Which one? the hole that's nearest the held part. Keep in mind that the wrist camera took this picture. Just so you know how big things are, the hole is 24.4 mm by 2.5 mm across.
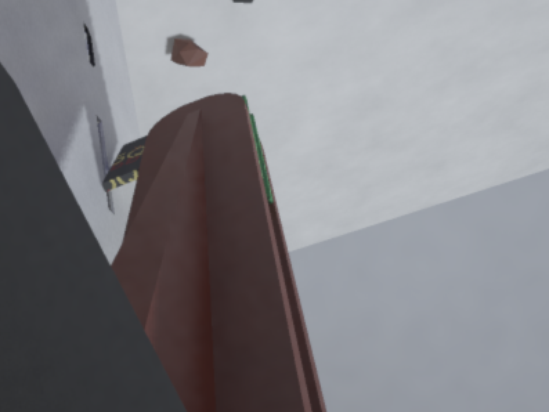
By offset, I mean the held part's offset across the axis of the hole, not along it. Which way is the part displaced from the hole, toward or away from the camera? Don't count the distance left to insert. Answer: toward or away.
away

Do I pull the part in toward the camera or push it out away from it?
Pull it in toward the camera, 3 mm.

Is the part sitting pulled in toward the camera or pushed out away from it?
Pushed out away from the camera, 3 mm.

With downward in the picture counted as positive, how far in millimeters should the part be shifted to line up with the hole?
-2 mm

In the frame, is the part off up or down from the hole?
down

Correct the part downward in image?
No

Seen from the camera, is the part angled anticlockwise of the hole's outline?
No

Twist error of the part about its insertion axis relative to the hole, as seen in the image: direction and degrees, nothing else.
clockwise 41°

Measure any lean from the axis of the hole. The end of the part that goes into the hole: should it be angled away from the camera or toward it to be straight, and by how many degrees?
Toward the camera, 4°

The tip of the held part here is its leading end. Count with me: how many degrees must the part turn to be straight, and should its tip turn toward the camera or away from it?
4 degrees, toward the camera.

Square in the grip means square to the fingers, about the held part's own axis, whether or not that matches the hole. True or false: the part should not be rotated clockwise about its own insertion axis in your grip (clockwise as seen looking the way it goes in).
True

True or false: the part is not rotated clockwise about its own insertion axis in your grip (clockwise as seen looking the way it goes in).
False

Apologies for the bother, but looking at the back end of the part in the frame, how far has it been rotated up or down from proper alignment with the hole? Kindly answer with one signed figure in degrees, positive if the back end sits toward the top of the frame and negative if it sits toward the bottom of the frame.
+2°

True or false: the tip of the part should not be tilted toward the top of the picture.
False
